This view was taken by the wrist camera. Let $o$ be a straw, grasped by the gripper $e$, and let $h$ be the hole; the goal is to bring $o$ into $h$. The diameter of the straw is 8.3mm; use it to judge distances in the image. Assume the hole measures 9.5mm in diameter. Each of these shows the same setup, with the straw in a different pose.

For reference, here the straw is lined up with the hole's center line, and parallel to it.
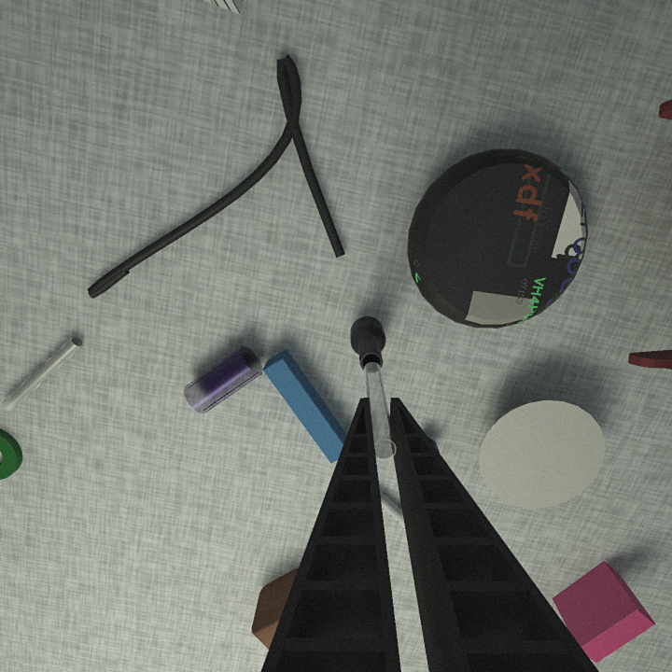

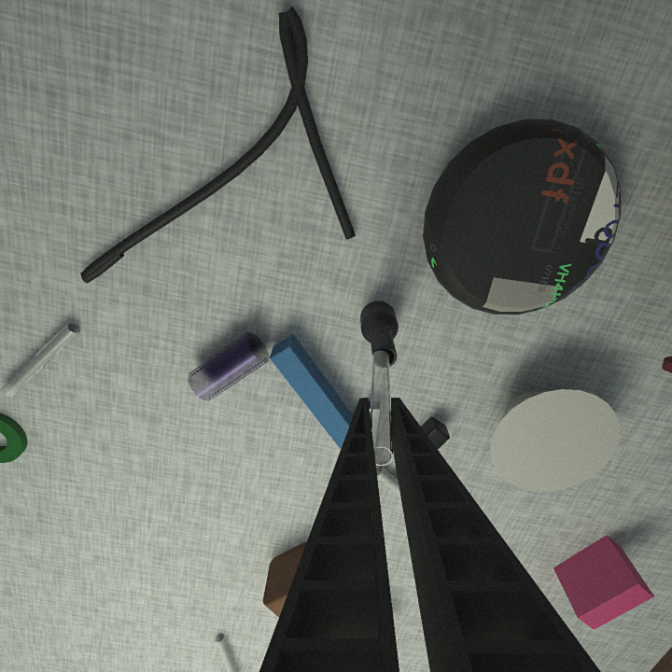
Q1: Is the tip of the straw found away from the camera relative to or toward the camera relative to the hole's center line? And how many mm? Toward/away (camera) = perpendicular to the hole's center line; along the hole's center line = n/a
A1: toward, 0.6 mm
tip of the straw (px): (380,357)
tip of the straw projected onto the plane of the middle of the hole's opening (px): (380,356)
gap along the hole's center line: 1.0 mm
